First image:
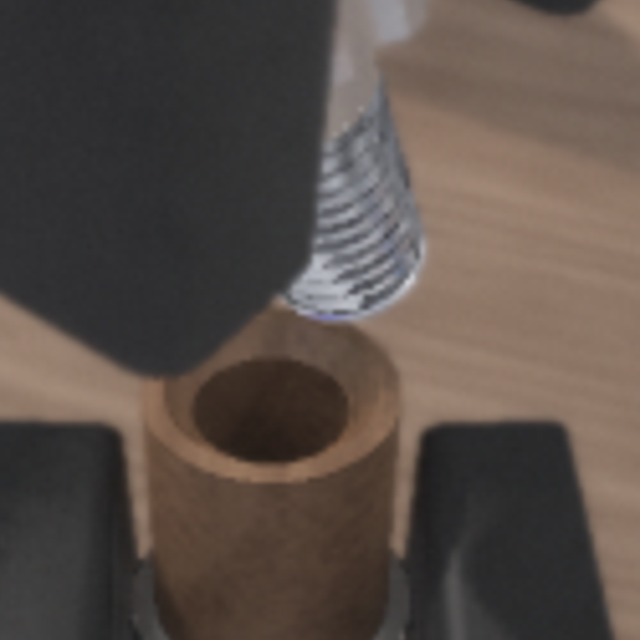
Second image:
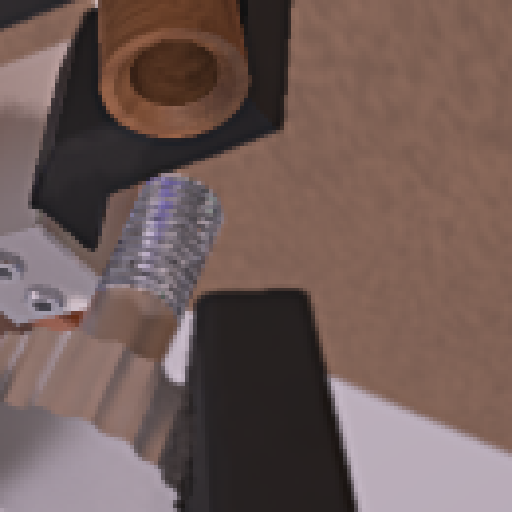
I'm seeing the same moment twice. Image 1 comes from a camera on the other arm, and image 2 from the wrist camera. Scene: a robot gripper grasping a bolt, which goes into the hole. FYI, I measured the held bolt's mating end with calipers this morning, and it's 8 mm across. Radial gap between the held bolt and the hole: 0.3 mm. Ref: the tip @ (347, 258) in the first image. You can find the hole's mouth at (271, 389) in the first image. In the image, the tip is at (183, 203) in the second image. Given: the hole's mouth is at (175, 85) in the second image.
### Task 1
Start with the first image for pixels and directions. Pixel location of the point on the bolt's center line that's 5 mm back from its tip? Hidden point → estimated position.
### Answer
(328, 200)

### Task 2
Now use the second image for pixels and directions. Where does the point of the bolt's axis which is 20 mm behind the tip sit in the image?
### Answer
(108, 372)

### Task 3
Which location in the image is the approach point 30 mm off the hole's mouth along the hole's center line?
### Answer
(198, 342)

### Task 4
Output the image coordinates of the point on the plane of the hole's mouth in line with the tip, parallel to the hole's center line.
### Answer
(175, 118)

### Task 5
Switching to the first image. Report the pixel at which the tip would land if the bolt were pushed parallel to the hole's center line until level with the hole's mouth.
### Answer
(342, 419)

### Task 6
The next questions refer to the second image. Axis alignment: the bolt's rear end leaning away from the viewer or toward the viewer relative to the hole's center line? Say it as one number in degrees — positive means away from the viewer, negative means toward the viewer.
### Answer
-3

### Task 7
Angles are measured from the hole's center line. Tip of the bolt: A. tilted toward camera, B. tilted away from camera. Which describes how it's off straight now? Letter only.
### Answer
B

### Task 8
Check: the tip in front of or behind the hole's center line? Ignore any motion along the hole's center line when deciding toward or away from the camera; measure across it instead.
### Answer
behind

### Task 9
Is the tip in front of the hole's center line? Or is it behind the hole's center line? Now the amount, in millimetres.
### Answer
behind, 4 mm

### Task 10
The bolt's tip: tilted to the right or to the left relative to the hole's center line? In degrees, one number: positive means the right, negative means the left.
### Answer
21

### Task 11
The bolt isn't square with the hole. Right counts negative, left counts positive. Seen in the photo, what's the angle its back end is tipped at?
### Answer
21°
